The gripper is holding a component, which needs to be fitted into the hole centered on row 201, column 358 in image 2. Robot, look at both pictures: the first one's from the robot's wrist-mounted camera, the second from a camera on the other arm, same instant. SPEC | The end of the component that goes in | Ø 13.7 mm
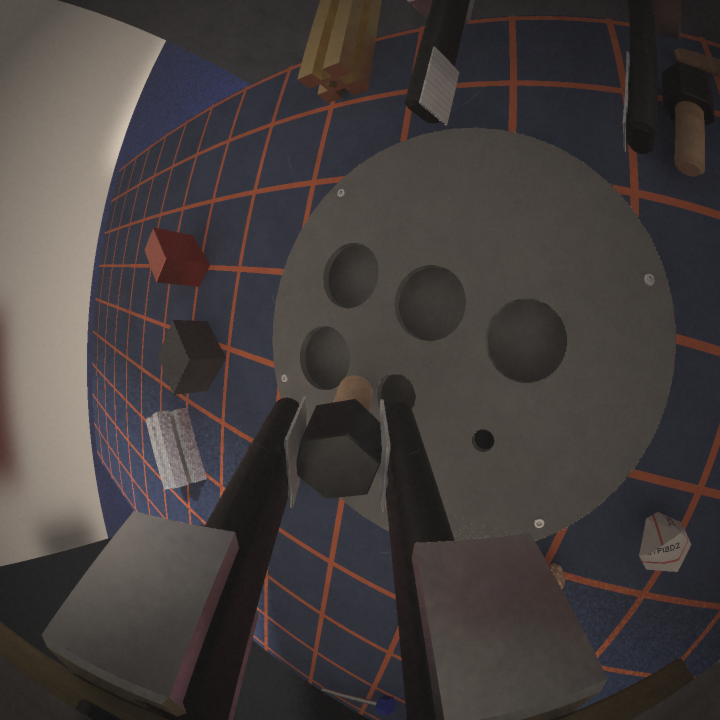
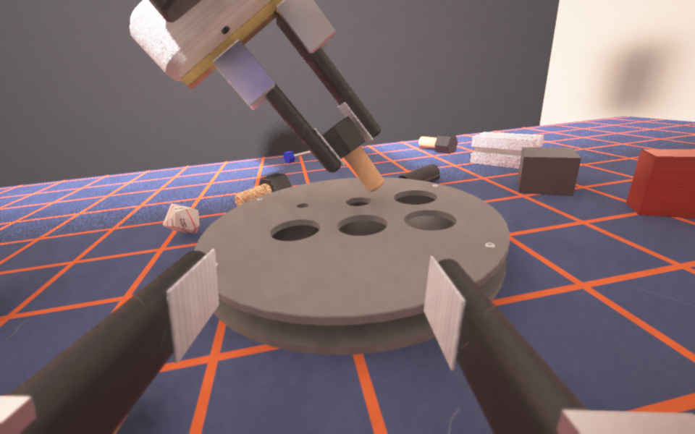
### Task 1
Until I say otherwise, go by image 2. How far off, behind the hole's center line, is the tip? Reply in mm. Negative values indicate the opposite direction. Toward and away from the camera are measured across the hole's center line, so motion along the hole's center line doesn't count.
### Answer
+3.2

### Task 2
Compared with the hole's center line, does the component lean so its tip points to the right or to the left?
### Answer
Right

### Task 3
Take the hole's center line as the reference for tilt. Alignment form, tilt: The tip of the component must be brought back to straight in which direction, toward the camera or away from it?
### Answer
The tip must be brought back 7° away from the camera.
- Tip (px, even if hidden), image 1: (355, 388)
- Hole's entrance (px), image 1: (395, 395)
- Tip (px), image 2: (377, 187)
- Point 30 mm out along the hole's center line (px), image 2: (356, 159)
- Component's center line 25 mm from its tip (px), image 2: (357, 158)
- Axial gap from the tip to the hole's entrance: 8.1 mm
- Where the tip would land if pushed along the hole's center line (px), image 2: (377, 198)
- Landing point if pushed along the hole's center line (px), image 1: (366, 386)
